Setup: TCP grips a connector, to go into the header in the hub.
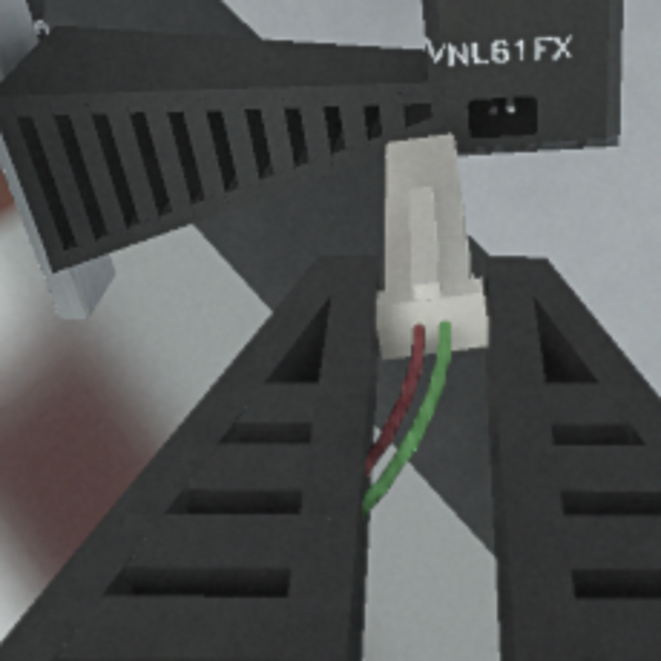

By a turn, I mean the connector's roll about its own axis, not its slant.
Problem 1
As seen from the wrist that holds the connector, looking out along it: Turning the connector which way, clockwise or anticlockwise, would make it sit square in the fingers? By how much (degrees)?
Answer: Clockwise, 8°

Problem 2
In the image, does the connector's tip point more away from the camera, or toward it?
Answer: Away

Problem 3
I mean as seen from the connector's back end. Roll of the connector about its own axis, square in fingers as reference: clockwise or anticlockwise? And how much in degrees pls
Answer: Anticlockwise, 8°
